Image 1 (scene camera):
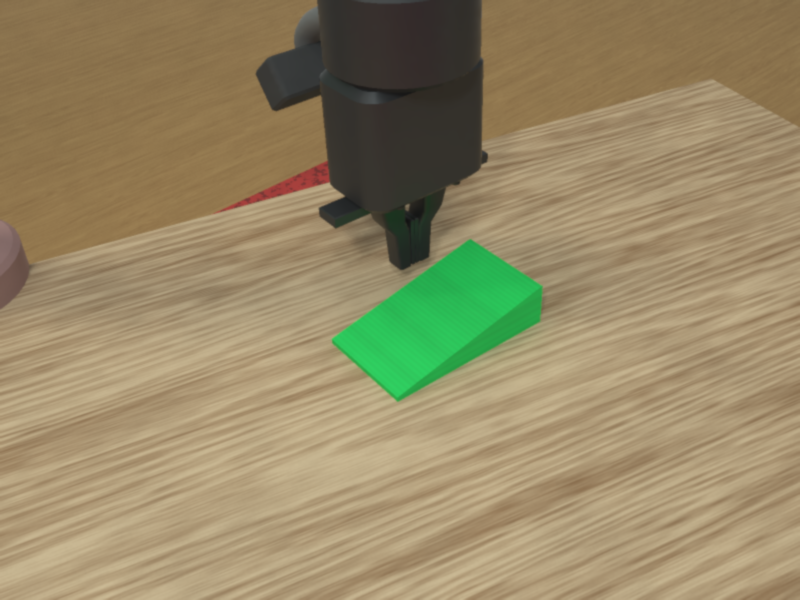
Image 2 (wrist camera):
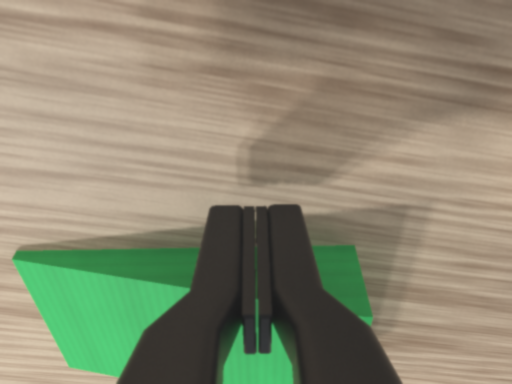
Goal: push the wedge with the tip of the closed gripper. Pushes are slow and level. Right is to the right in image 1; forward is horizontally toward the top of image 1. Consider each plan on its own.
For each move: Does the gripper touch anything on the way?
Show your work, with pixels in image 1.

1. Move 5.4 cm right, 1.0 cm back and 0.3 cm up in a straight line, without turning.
Path of the gripper's tip: (409, 258) to (514, 261)
Height above the table: 1.1 cm to 1.5 cm
After 1.8 cm, a finger hits the wedge at (465, 242).
Answer: Yes

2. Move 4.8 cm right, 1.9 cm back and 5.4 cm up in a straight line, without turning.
Path of the gripper's tip: (409, 258) to (507, 186)
Height above the table: 1.1 cm to 6.5 cm
Nothing is in the way.
Answer: No
